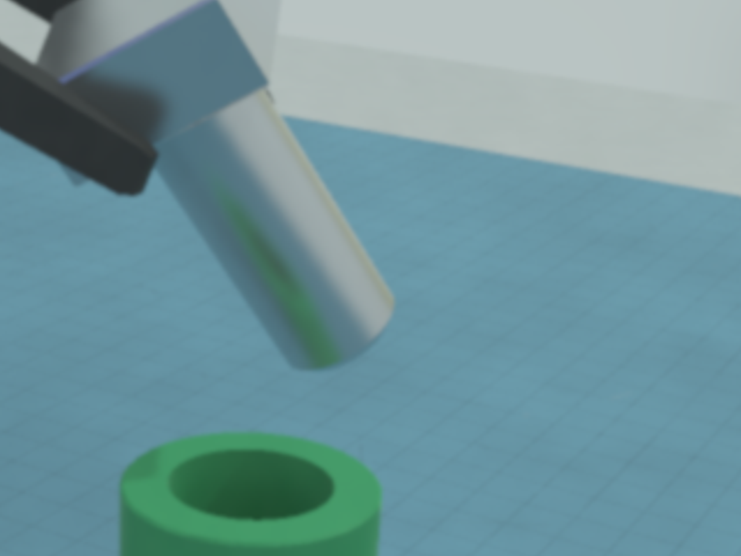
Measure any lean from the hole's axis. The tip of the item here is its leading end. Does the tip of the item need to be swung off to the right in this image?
No.
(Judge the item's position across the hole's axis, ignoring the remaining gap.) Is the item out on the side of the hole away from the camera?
Yes
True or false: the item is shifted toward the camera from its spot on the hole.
False
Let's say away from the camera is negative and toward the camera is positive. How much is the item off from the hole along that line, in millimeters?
-39.8 mm
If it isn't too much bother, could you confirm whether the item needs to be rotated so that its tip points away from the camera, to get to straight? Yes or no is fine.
No
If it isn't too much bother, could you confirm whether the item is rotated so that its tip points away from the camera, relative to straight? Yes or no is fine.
Yes
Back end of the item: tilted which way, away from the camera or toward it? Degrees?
Toward the camera, 12°
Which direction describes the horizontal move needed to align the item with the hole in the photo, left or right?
Left
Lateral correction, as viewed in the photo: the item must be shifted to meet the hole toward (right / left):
Left
